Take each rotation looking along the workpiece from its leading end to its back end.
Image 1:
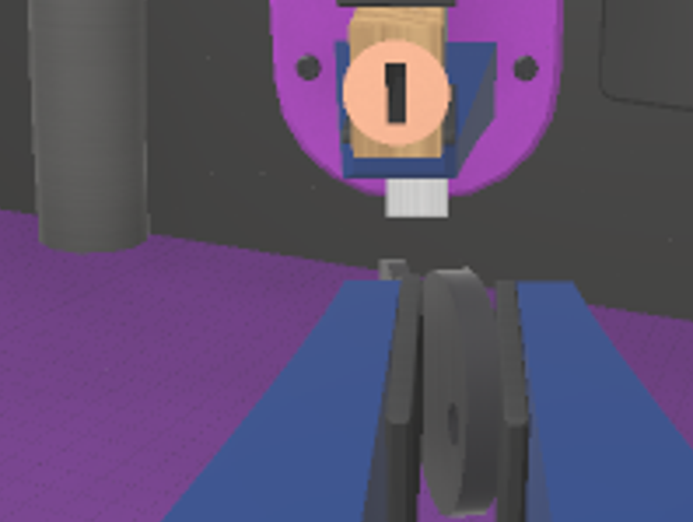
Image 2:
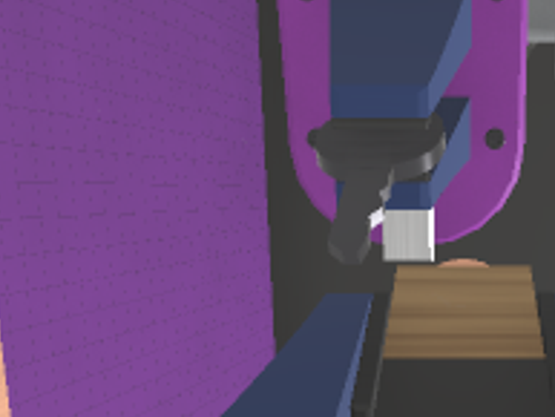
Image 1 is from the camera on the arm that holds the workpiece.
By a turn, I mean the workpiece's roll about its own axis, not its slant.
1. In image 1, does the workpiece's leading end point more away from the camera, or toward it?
away
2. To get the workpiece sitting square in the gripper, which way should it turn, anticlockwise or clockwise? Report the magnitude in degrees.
3.0 deg clockwise
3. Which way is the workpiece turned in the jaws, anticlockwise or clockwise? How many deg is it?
3.0 deg anticlockwise
